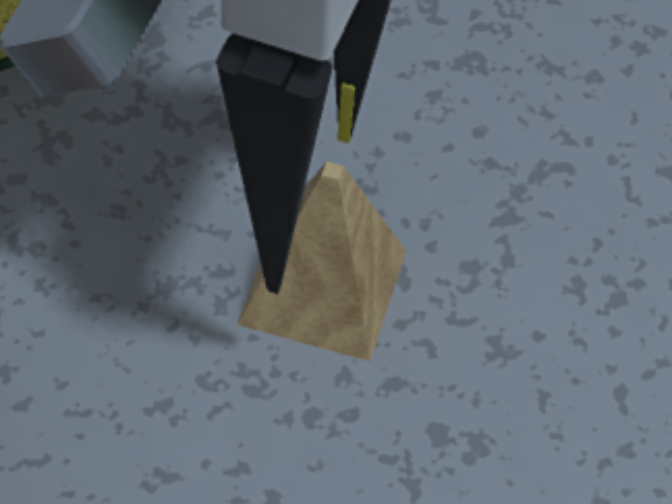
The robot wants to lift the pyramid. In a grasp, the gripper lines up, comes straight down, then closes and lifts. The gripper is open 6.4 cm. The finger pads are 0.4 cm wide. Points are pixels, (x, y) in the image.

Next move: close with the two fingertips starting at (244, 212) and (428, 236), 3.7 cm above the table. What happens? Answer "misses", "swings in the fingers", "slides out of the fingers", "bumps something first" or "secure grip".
secure grip
